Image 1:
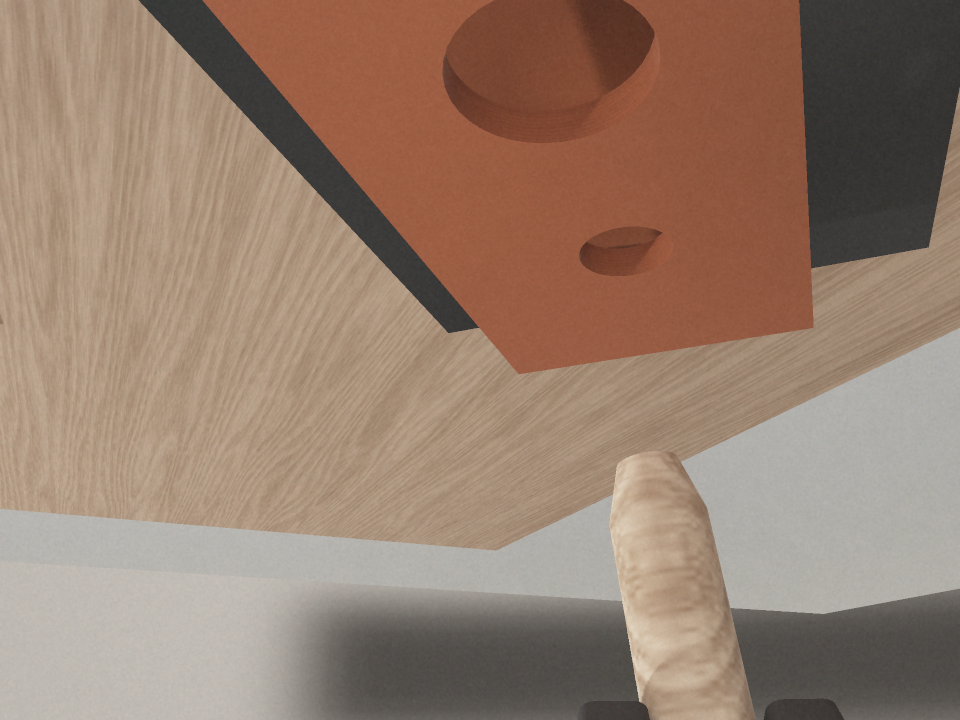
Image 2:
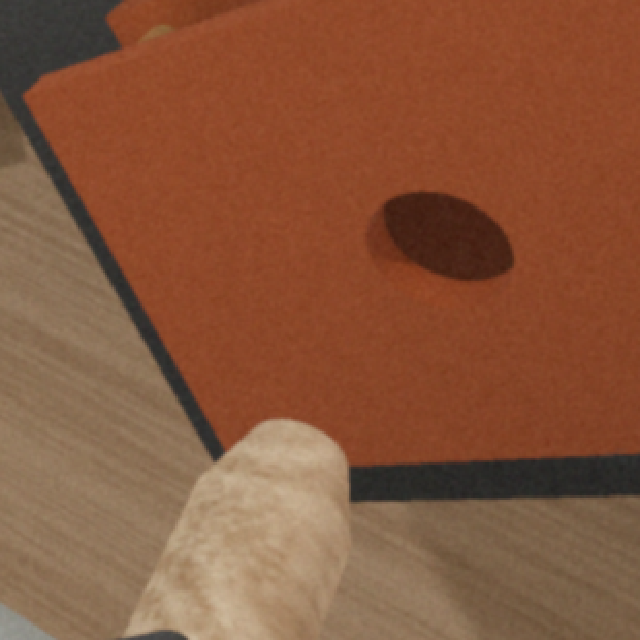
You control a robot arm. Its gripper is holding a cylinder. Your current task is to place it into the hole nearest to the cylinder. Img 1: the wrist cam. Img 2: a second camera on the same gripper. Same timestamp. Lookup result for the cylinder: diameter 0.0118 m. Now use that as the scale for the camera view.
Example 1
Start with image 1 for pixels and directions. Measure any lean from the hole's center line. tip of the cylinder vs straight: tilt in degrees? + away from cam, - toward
+3°
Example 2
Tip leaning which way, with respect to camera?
Away from the camera.
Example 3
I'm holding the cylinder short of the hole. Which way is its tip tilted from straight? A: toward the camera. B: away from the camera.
B
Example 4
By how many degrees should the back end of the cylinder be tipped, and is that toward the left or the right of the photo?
5°, toward the left.
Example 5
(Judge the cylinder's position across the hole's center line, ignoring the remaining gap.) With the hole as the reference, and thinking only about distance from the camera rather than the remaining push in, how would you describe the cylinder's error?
Further from the camera than the target
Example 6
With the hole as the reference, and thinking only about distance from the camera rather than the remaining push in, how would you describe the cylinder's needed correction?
Closer to the camera
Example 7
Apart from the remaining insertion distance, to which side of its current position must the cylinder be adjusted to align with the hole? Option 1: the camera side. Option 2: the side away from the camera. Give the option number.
1
